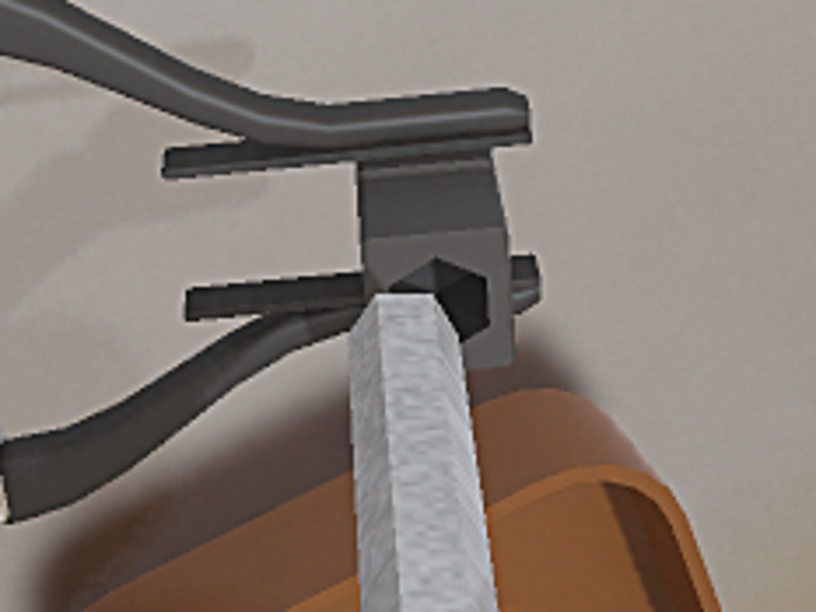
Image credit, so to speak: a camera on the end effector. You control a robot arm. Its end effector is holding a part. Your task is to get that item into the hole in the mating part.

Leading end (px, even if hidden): [402, 332]
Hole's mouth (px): [439, 306]
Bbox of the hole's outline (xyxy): [389, 259, 489, 351]
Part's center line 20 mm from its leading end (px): [417, 481]
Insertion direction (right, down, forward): [-0.03, -0.46, 0.89]

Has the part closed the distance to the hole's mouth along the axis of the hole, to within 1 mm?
No
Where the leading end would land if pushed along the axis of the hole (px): [396, 263]

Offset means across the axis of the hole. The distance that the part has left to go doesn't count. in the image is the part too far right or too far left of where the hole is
too far left

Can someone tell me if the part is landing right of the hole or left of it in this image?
It's landing left of it.

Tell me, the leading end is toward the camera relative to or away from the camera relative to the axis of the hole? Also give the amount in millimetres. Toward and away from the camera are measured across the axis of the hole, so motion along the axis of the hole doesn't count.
4.6 mm toward

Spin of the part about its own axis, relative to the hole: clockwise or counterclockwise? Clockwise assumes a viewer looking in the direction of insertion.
Counterclockwise
